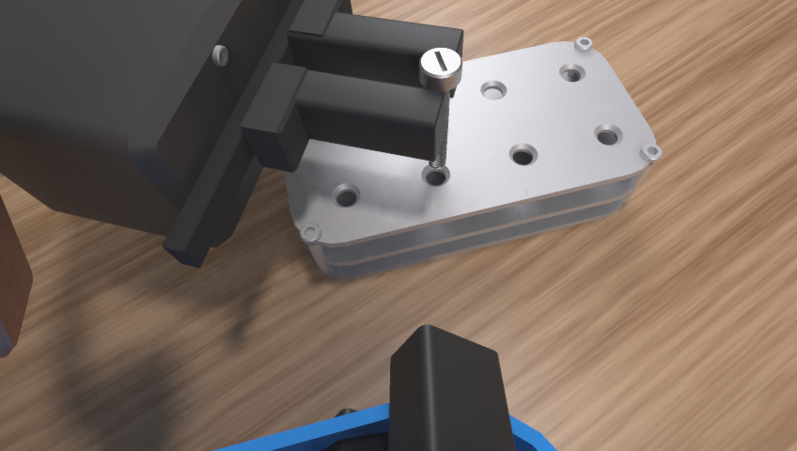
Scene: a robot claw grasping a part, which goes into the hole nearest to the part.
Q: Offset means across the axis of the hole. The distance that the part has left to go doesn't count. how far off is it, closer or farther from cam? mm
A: farther, 3 mm
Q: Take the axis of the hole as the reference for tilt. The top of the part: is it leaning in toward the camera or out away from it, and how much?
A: Out away from the camera, 2 degrees
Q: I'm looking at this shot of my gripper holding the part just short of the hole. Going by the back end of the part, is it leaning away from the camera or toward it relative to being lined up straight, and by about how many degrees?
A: Away from the camera, 2°
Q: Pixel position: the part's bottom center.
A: [437, 162]
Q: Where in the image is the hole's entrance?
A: [435, 174]
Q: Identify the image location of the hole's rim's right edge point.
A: [446, 174]
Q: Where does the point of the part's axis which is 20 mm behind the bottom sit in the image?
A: [438, 121]
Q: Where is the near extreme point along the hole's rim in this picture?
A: [435, 183]
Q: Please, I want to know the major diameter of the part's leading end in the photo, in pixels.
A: 17
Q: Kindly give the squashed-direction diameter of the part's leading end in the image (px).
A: 14
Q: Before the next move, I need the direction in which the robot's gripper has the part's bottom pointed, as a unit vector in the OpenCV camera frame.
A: [0.04, 0.51, 0.86]
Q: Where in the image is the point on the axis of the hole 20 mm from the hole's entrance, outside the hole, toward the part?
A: [436, 136]
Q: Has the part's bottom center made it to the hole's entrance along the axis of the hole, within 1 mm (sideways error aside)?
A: No
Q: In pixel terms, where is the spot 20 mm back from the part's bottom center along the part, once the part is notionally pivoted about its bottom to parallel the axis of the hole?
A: [438, 122]
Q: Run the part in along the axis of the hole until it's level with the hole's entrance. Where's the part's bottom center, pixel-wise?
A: [437, 168]
